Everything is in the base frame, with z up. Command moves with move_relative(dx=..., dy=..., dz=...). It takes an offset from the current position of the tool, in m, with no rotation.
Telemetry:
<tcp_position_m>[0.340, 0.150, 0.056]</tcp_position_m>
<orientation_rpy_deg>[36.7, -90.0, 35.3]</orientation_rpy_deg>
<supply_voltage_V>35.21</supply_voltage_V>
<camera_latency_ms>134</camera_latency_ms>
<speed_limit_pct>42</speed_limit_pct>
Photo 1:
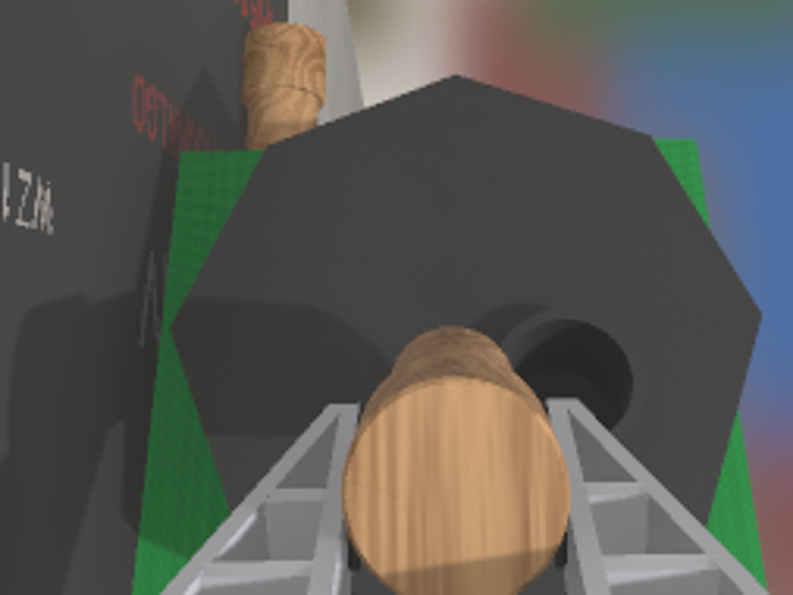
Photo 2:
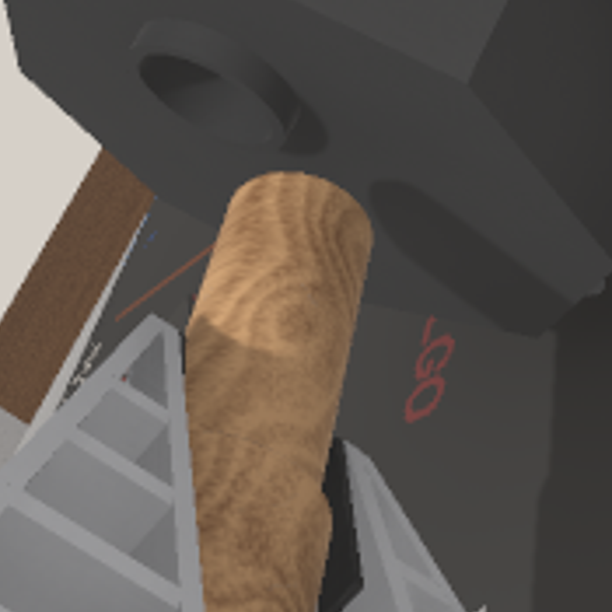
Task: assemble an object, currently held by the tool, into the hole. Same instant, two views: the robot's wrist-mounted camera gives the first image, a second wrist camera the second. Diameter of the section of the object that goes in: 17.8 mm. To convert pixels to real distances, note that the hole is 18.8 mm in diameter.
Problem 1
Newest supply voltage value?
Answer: 35.21 V
